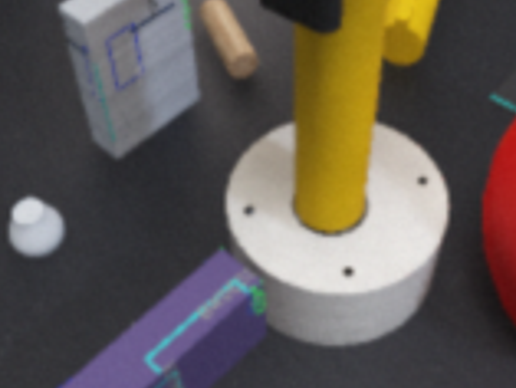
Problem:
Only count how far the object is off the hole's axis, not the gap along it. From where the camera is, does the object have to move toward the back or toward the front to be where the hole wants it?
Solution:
back
